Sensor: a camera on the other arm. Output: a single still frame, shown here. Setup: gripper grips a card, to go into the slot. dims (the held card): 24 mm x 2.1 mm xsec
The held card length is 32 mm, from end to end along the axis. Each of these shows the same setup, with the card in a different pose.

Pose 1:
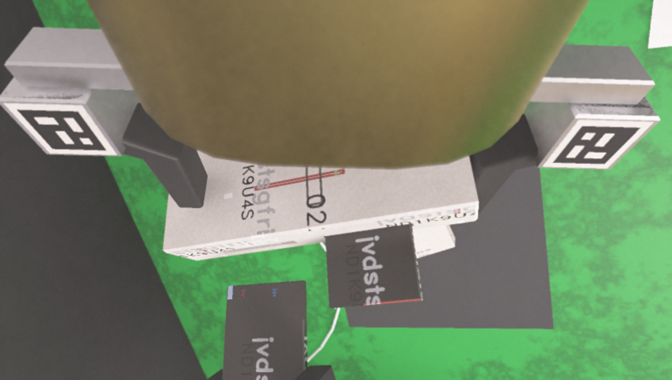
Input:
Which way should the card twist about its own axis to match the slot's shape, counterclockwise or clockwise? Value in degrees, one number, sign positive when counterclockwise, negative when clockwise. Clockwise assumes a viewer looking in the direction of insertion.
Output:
3
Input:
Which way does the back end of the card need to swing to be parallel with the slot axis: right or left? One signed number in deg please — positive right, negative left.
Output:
1
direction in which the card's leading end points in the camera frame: [-0.04, -0.94, 0.33]

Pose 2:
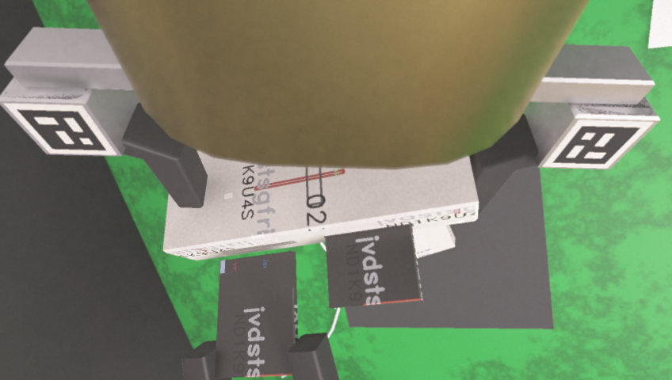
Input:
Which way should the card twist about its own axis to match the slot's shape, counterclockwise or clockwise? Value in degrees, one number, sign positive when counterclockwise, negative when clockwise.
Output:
0
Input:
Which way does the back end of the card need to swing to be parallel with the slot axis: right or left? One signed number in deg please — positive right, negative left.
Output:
0
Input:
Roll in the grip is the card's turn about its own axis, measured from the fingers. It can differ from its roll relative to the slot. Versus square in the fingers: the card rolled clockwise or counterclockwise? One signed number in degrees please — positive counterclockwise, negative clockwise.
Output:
0
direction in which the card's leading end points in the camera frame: [-0.06, -0.93, 0.36]

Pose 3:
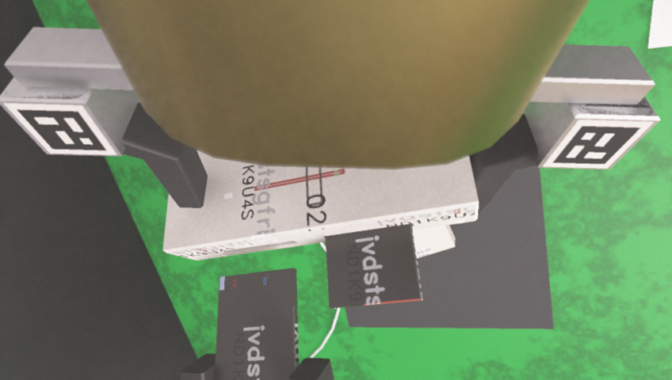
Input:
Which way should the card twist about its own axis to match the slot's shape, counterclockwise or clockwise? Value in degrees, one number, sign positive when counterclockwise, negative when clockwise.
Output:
0
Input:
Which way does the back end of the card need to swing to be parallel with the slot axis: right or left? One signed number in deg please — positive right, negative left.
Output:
0
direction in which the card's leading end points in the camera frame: [-0.06, -0.93, 0.36]
